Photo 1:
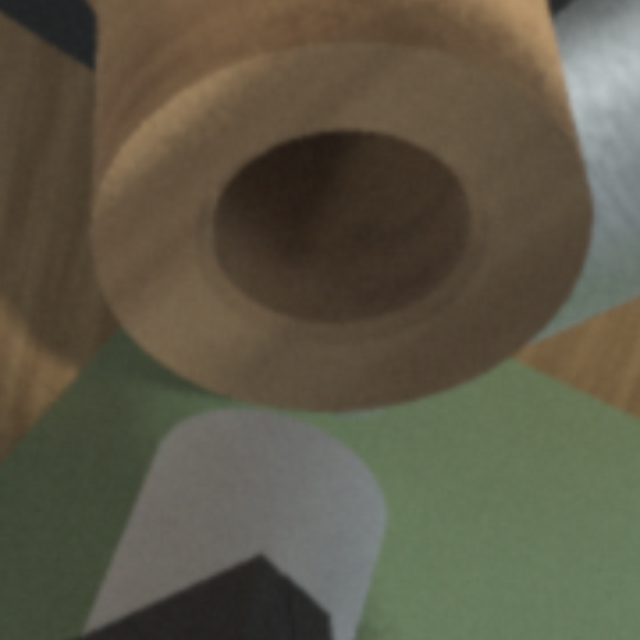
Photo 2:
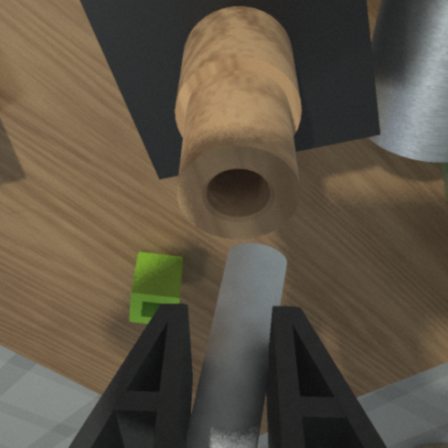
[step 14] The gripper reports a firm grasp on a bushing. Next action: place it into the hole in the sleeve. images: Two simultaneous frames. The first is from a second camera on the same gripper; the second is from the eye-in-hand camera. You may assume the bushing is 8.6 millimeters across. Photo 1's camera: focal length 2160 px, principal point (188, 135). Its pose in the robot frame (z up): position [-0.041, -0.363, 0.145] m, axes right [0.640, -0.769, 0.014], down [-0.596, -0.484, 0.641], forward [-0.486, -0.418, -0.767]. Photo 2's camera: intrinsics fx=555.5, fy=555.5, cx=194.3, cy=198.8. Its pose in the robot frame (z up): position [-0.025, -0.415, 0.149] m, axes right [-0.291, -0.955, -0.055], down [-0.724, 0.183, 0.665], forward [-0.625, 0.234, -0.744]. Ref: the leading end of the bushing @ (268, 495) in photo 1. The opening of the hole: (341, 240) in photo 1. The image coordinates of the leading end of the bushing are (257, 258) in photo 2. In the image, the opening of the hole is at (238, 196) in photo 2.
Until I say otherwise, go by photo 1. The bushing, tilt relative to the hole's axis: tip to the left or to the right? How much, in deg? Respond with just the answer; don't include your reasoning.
17° right

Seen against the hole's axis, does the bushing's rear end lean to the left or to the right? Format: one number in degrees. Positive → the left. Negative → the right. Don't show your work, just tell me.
17

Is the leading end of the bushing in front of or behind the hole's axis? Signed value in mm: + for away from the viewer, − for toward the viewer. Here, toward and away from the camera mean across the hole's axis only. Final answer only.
5

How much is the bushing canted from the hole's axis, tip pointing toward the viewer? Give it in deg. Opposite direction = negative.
-3

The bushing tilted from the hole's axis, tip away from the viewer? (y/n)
yes

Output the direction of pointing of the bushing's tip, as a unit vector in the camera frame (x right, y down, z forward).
[0.28, -0.60, 0.75]

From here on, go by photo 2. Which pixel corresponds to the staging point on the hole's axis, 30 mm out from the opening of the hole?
(239, 379)

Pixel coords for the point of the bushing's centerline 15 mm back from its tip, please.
(237, 357)

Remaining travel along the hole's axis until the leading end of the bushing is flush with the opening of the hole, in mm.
7 mm

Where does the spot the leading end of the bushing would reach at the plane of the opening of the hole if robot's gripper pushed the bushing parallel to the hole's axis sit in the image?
(255, 223)

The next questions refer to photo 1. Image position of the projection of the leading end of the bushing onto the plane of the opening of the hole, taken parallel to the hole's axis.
(260, 347)
